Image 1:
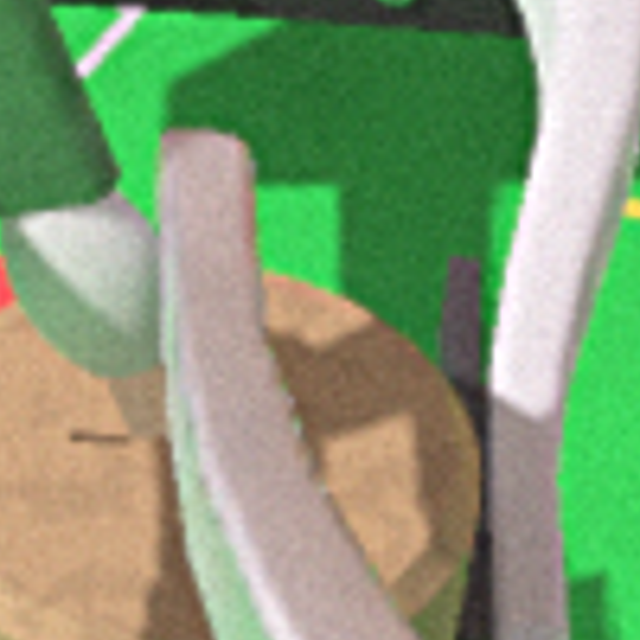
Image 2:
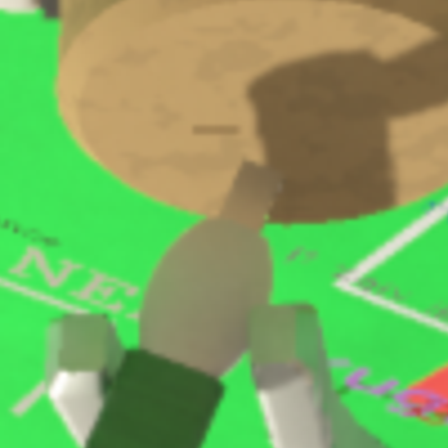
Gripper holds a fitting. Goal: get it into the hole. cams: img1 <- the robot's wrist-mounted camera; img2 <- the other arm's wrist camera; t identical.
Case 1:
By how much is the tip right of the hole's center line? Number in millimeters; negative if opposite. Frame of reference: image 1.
+3.7
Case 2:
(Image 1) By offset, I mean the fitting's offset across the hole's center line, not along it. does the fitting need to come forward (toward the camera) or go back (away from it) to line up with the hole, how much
back, 1.9 mm
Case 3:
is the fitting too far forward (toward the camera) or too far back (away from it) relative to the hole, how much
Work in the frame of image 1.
too far forward, 1.9 mm
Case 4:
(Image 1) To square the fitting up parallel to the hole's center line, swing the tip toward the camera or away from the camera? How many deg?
Away, 3°
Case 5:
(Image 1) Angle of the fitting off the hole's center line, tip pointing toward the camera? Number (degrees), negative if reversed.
+3
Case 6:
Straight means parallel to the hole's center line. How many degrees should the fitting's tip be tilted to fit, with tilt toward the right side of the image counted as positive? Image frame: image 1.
-20°
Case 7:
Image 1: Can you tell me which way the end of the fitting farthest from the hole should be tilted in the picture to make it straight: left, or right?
Right
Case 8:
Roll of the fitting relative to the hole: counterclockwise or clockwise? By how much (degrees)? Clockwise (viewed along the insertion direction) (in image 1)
Can't tell exactly from this view: probably between 25° clockwise and 12° counterclockwise. I'd look again from closer, or from another side.
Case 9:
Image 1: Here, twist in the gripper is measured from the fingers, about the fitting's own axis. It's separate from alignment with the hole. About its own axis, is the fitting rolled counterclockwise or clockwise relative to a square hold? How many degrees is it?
Unclear from this view: somewhere between 21° clockwise and 15° counterclockwise. I'd look again from closer, or from another side.
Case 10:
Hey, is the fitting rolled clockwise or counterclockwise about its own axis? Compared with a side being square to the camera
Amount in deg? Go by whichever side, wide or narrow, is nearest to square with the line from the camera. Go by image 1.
Unclear from this view: probably between 46° clockwise and 9° clockwise. I'd look again from closer, or from another side.
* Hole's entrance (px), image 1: [100, 438]
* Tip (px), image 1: [161, 433]
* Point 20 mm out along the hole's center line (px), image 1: [104, 192]
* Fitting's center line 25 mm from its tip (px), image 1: [17, 114]
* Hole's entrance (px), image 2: [216, 129]
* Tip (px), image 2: [264, 167]
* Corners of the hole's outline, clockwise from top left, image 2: [192, 126], [240, 126], [240, 132], [192, 132]
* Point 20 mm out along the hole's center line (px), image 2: [212, 354]
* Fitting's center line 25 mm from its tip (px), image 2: [149, 432]
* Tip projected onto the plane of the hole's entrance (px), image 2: [264, 139]
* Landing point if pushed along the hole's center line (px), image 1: [160, 462]
